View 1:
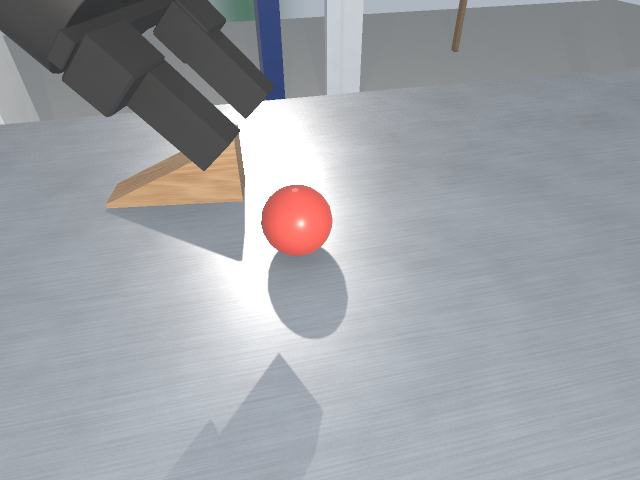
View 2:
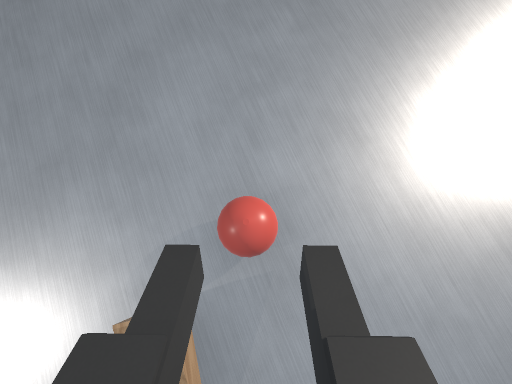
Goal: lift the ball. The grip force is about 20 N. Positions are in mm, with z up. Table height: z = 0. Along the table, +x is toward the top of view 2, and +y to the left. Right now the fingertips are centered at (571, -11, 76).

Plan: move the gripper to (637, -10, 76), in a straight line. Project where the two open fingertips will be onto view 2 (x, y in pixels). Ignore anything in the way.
(206, 121) and (293, 120)

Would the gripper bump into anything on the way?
No.
